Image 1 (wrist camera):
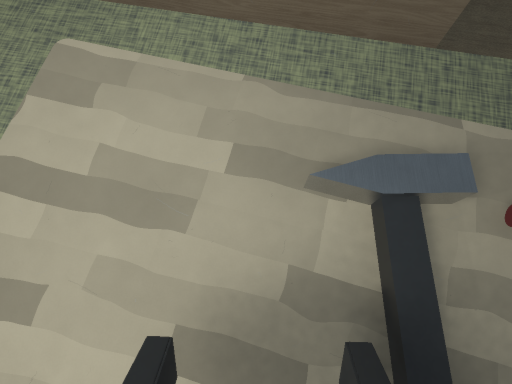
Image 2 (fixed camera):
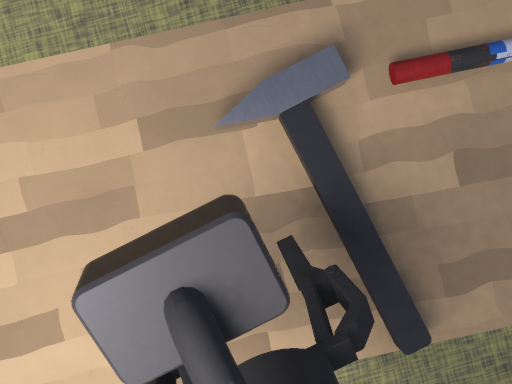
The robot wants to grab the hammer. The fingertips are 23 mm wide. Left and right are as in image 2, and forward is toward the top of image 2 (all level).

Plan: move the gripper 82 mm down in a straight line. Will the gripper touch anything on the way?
Yes.
